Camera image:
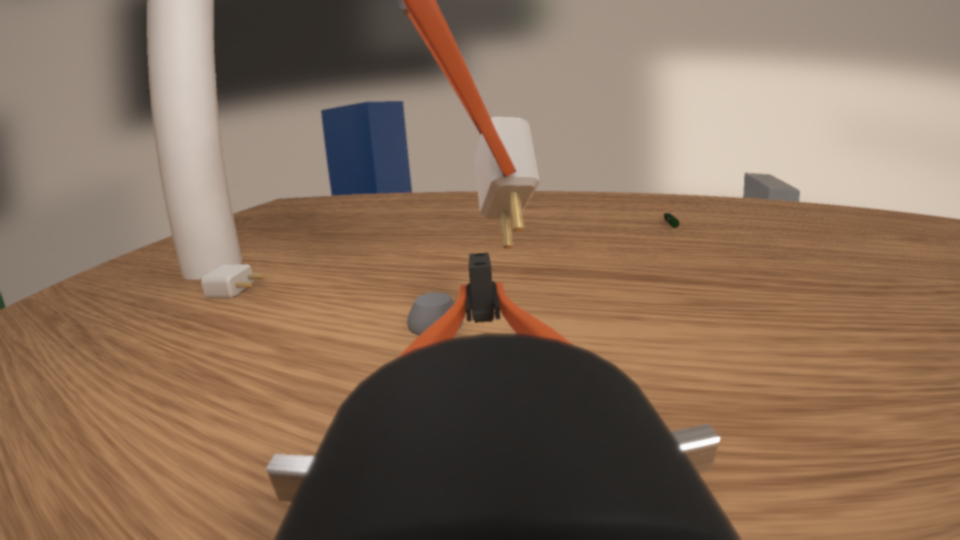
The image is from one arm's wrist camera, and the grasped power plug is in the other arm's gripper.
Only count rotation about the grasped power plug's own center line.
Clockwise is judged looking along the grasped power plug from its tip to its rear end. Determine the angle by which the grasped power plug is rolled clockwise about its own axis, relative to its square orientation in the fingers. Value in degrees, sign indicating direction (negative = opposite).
14
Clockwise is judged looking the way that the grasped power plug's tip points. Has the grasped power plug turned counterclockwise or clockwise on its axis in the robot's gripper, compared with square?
counterclockwise
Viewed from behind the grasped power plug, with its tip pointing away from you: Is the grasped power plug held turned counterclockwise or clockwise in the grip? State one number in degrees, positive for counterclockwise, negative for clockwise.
14
